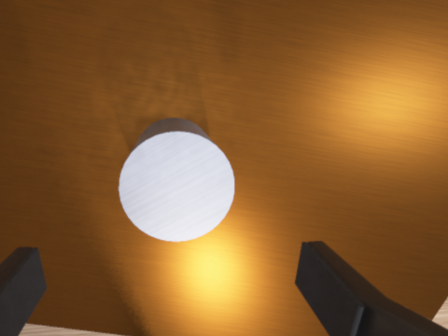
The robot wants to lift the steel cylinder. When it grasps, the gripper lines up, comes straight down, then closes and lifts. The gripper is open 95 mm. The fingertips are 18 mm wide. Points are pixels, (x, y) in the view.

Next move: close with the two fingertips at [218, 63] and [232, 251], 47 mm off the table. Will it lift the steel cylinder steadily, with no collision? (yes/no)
no
